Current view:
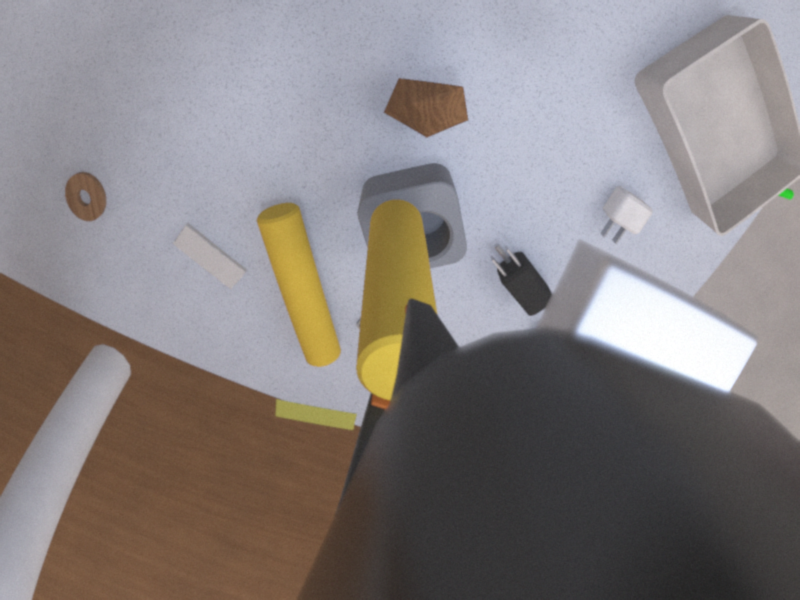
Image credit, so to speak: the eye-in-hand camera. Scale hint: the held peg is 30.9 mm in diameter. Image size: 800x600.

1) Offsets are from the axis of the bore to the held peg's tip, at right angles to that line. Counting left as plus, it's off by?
16.6 mm
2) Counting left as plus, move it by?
-16.6 mm
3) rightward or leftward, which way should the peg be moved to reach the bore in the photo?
rightward
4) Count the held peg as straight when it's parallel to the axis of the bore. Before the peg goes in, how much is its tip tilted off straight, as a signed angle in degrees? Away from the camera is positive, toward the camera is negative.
+1.9°
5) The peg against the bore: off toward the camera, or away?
toward the camera
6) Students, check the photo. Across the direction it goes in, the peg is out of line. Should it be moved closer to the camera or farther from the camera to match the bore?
Farther
